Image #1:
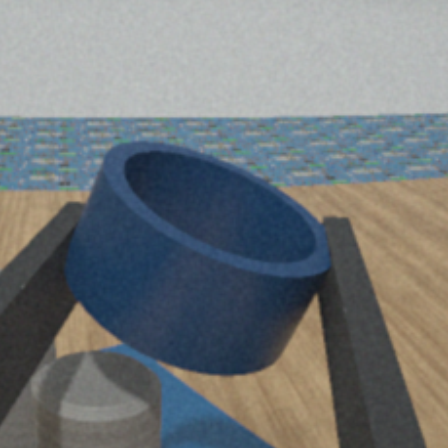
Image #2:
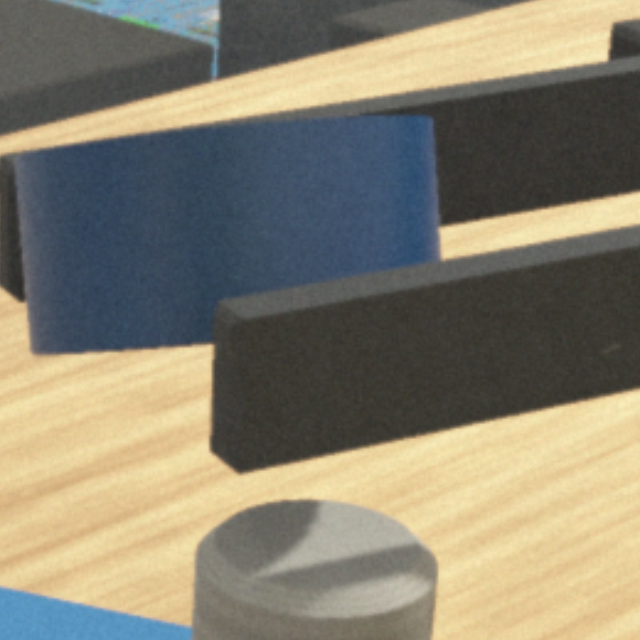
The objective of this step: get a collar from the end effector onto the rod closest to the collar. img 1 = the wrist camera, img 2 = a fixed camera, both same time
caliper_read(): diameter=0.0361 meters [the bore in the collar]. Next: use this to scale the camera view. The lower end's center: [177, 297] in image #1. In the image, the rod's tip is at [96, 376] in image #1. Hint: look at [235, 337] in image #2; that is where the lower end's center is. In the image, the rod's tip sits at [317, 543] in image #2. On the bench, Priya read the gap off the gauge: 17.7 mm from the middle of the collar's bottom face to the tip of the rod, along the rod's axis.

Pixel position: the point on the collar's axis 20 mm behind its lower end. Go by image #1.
[220, 205]
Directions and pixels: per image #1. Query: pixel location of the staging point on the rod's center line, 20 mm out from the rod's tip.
[94, 283]
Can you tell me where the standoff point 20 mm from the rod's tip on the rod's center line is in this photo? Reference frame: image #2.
[330, 364]
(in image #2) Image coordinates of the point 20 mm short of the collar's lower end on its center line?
[221, 146]
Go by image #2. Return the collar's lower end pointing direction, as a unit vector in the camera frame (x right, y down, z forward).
[0.08, 0.99, 0.10]
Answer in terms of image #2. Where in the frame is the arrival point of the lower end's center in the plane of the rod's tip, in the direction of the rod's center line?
[227, 490]
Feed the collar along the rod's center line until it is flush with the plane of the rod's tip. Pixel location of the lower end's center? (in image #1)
[175, 379]
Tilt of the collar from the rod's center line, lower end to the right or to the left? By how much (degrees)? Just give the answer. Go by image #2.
right, 7°
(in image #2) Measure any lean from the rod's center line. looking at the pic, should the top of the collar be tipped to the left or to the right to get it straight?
right
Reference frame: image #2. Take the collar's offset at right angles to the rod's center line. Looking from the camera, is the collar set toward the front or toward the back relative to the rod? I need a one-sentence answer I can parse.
It is set toward the back.
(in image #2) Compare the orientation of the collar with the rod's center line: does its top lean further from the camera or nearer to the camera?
further
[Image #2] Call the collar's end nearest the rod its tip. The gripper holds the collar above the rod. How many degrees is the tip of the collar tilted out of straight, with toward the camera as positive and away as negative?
+20°
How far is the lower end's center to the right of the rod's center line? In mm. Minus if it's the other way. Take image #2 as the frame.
-9.7
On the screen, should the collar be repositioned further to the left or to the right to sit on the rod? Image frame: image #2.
It should be repositioned further to the right.
